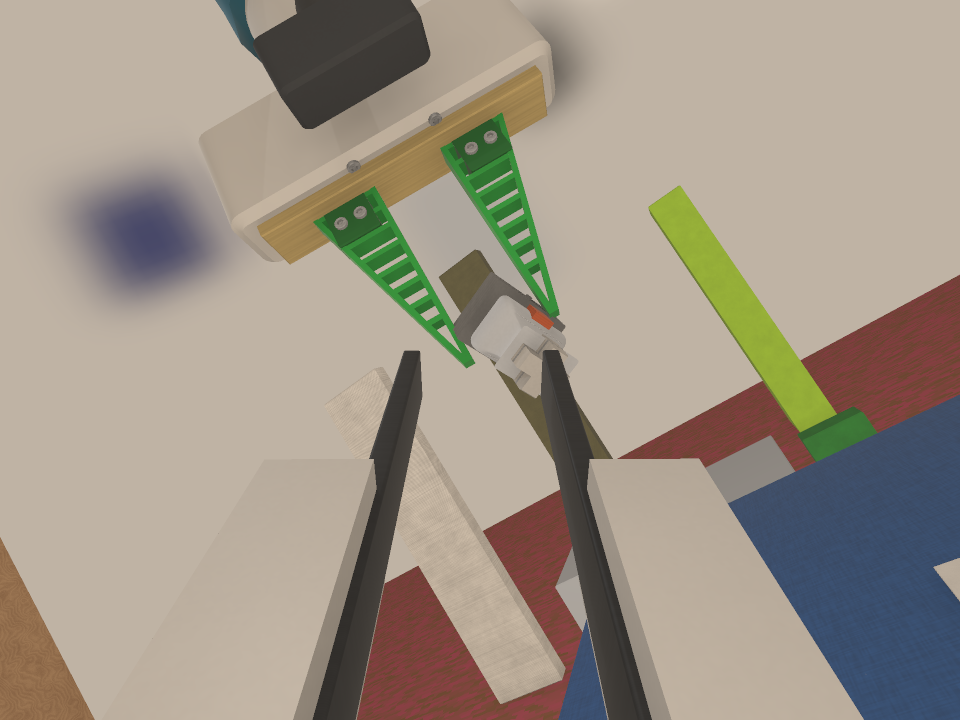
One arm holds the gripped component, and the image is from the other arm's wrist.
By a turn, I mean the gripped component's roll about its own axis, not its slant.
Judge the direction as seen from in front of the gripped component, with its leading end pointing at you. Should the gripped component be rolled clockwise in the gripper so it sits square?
yes

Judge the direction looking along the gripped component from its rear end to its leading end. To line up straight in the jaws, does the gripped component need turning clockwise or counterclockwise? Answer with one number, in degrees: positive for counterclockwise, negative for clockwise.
26.0

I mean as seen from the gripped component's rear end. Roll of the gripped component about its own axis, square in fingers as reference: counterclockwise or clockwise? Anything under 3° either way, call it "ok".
clockwise
